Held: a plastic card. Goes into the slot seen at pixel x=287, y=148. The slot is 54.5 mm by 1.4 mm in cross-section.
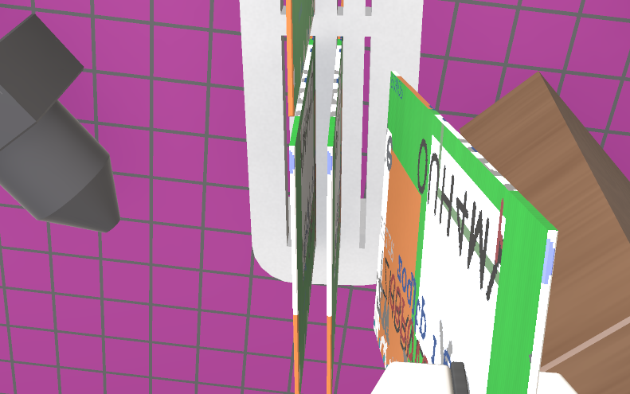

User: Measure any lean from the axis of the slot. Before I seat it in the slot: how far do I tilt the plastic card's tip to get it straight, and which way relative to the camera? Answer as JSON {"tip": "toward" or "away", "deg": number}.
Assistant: {"tip": "toward", "deg": 13}
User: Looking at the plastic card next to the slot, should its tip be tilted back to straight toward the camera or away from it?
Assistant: Its tip should be tilted back toward the camera.
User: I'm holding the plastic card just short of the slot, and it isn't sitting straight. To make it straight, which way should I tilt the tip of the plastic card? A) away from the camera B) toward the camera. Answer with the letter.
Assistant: B
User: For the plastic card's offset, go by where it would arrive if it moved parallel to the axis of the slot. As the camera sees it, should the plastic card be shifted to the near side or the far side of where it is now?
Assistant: the far side
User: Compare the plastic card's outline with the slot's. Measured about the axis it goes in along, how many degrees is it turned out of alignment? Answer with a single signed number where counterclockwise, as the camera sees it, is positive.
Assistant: -3 degrees
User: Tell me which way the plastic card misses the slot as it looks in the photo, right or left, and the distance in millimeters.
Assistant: Right, 21.6 millimeters
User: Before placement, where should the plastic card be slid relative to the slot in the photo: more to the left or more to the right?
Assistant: It should be slid more to the left.
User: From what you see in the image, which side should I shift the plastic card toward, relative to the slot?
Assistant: The left
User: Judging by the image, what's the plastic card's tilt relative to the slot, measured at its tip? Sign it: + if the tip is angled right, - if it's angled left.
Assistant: -6°
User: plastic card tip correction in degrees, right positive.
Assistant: 6
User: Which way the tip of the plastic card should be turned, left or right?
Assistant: It should be turned to the right.
